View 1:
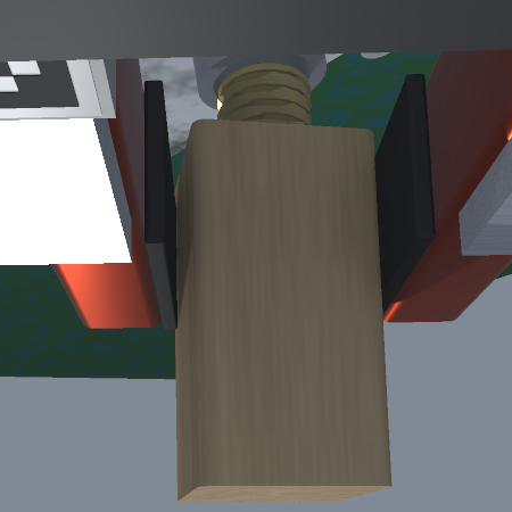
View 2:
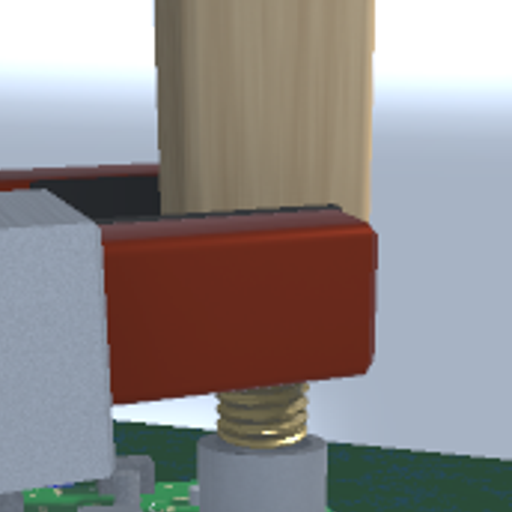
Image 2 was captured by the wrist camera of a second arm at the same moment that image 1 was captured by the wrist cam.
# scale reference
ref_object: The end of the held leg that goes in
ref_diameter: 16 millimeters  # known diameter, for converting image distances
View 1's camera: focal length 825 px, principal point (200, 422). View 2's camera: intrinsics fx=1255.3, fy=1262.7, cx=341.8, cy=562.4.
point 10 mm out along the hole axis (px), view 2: (263, 383)
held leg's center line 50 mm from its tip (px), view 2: (260, 123)
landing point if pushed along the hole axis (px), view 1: (262, 80)
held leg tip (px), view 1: (263, 88)
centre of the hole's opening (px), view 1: (262, 80)
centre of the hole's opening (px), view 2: (263, 441)
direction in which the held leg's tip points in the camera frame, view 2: [-0.02, 0.90, 0.44]
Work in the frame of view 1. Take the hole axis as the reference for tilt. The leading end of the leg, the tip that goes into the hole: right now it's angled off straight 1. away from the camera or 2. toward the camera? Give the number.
1
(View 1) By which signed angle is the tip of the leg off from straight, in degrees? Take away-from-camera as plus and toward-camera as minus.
+5°
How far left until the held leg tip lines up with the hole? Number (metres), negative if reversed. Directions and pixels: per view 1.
0.0000
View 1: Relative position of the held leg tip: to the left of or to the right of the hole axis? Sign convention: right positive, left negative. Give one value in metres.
0.0000
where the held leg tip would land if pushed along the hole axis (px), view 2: (262, 441)
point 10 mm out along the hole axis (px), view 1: (271, 136)
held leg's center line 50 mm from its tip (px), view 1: (272, 376)
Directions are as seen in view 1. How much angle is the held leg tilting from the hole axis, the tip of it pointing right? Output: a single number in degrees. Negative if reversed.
7
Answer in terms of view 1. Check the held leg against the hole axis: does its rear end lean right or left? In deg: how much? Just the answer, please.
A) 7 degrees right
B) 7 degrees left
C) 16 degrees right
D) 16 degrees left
B
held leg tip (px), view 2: (262, 433)
